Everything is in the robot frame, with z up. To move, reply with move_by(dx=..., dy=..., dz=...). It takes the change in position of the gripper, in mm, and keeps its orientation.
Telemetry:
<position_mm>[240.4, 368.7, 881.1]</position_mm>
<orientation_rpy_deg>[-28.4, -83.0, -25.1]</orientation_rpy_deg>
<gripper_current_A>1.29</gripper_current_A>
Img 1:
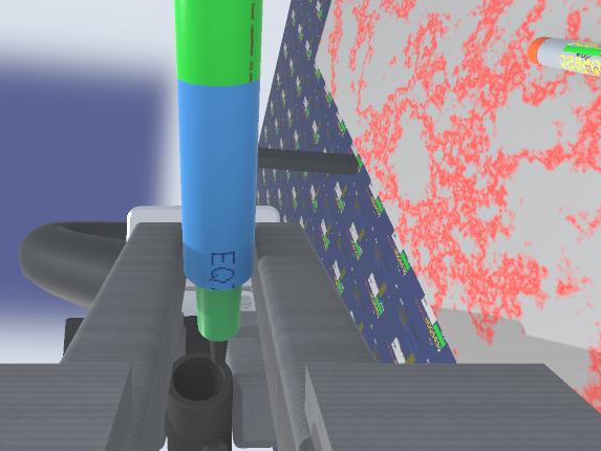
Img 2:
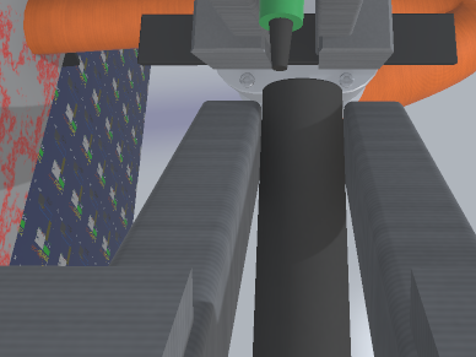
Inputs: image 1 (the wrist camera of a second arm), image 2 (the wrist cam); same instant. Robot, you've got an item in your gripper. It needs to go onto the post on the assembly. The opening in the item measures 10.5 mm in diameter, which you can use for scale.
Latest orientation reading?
[-28.4, -83.0, -25.1]

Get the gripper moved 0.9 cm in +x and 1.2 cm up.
move_by(dx=9.0, dy=0.0, dz=12.0)
